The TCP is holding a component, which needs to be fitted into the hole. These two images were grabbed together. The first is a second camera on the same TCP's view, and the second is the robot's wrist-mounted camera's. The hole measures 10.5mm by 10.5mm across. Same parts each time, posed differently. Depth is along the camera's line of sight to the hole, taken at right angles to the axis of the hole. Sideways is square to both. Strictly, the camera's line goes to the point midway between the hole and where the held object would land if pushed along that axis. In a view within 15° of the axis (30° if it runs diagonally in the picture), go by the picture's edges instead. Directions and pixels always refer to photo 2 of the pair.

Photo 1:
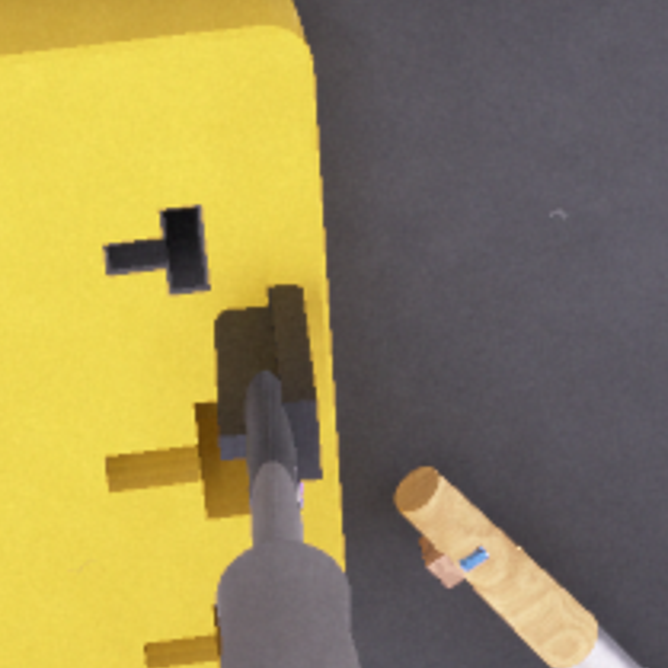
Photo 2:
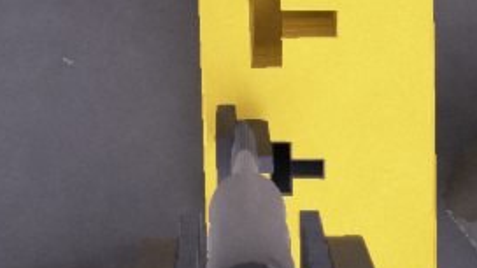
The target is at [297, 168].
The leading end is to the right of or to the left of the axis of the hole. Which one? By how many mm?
12 mm left
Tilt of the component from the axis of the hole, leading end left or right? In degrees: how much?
4.0° left
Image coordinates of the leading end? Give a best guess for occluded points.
[242, 125]
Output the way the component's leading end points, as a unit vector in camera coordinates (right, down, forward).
[0.03, -0.07, 1.00]

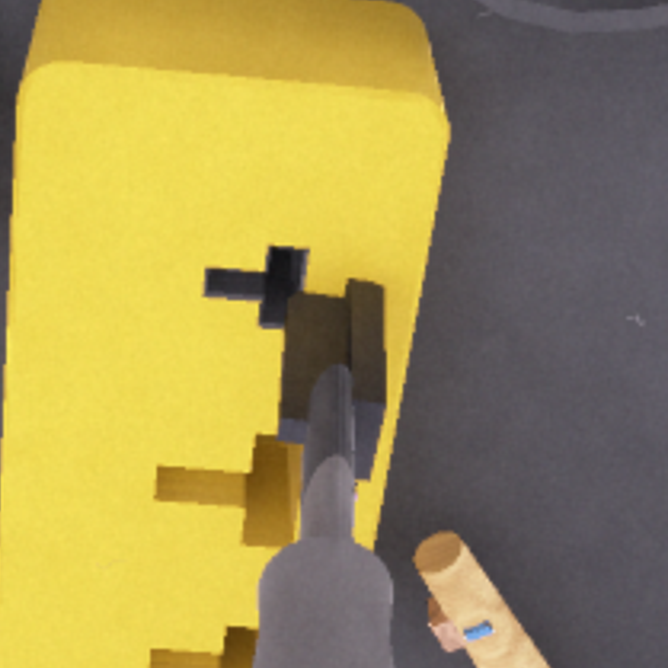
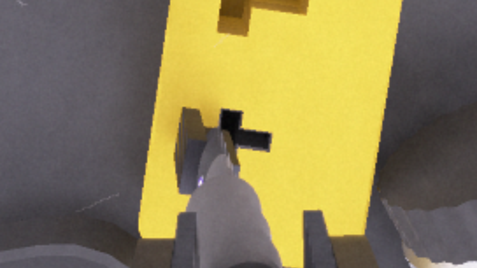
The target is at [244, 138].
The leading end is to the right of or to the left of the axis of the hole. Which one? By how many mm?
8 mm left
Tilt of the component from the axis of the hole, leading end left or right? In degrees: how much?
3.9° left
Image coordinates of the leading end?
[201, 131]
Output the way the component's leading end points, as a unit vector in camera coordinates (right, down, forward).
[-0.07, -0.06, 1.00]

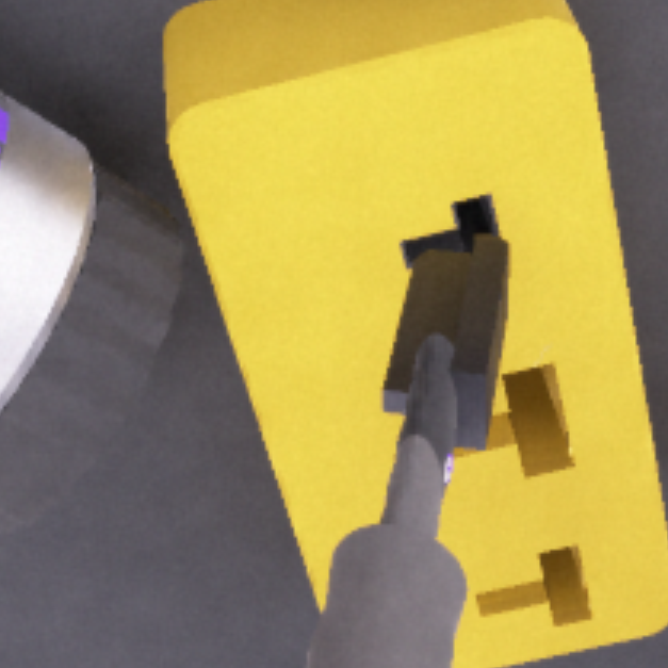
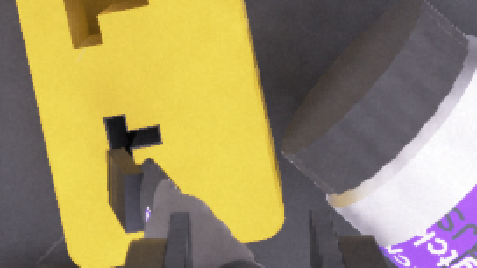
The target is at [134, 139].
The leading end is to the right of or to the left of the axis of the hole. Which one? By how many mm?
2 mm right
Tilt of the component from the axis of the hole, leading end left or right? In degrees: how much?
14.9° left
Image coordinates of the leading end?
[130, 170]
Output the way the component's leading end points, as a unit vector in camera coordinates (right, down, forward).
[-0.25, 0.04, 0.97]

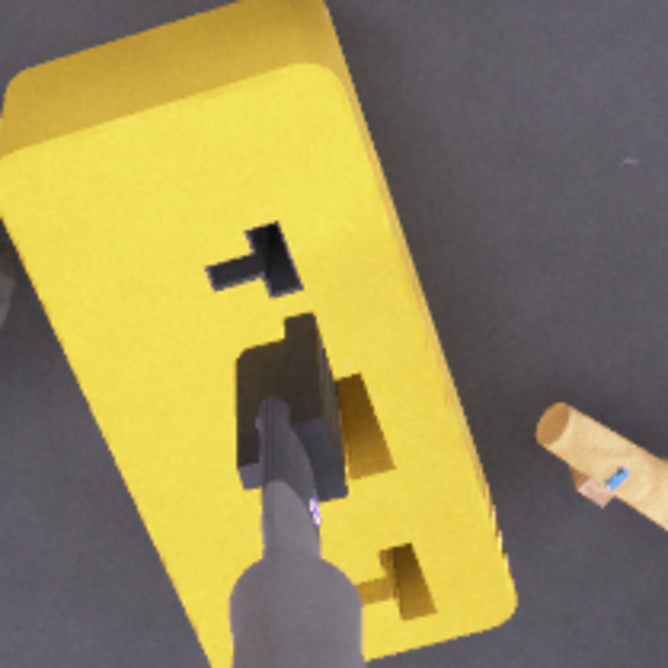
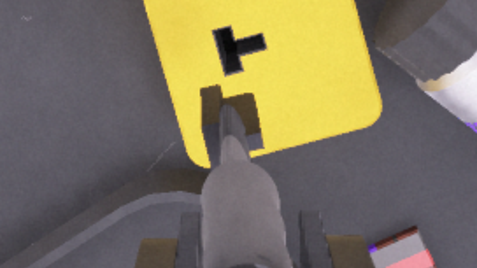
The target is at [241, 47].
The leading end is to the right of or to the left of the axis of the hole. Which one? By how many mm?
3 mm left
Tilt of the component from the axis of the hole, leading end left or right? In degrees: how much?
1.8° left
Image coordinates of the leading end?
[230, 101]
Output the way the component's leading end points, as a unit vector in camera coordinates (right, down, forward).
[0.00, -0.14, 0.99]

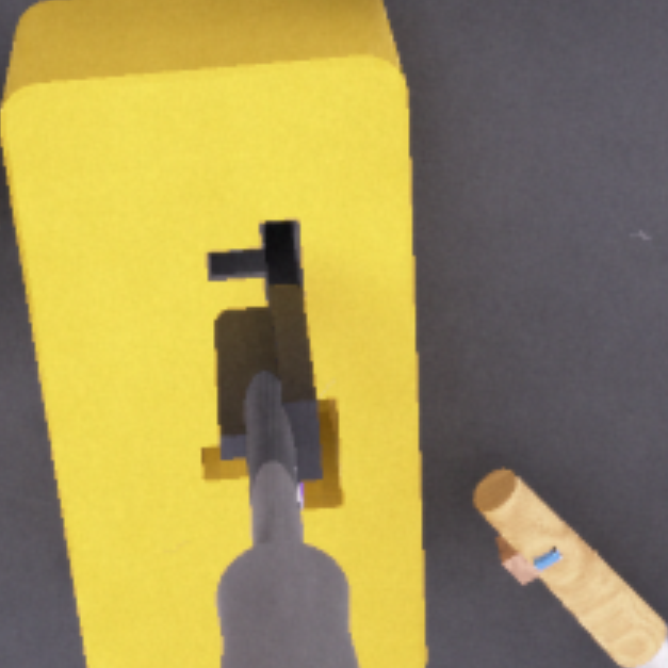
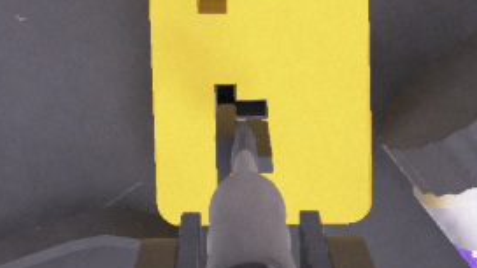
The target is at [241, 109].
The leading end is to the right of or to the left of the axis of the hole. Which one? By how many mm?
0 mm
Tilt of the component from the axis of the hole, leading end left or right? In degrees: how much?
0.0°
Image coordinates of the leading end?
[242, 125]
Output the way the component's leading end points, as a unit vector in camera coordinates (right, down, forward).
[0.03, -0.07, 1.00]
